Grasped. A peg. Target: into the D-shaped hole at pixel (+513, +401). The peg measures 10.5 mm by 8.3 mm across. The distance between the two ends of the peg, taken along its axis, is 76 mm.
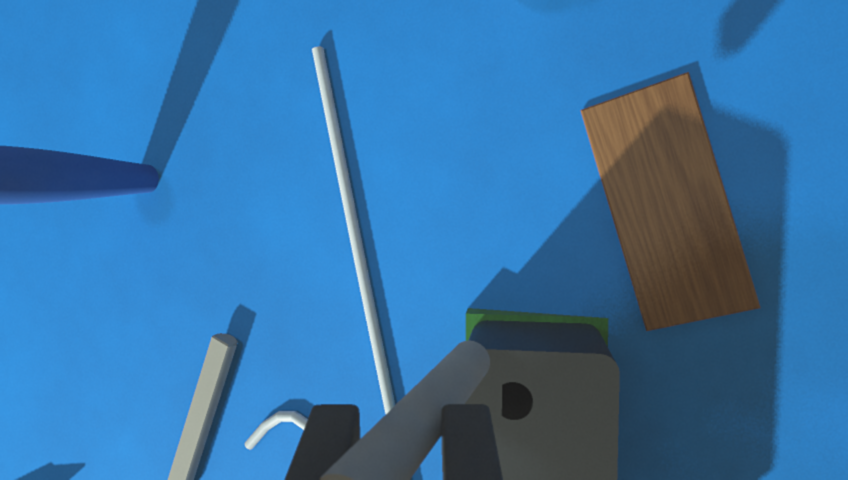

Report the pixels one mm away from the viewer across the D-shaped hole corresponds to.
3.5
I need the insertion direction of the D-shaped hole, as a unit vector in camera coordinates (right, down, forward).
[0.17, -0.08, 0.98]
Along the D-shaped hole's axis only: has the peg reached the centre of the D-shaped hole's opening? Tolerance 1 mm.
no
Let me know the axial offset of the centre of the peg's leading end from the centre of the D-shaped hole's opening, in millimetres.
9.0 mm
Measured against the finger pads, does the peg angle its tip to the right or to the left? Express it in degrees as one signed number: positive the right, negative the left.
18
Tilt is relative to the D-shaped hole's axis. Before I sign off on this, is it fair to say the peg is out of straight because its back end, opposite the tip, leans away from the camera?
Yes
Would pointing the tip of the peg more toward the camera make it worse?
Yes
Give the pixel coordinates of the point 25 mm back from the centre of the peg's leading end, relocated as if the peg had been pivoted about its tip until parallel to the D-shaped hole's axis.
(460, 392)
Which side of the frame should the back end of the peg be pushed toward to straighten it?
Right
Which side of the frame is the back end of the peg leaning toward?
Left
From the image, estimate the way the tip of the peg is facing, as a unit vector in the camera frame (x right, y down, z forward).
[0.32, -0.09, 0.94]
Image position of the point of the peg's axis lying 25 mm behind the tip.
(443, 391)
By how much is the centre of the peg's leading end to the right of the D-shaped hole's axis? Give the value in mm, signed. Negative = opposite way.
-12.9
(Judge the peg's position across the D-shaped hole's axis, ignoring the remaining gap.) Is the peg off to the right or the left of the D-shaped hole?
It's off to the left.
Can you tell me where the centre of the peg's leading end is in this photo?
(470, 359)
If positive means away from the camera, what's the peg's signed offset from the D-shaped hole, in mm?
-11.8 mm
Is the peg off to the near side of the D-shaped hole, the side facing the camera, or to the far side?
near
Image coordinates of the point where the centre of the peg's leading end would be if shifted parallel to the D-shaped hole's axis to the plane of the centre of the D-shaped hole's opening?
(473, 350)
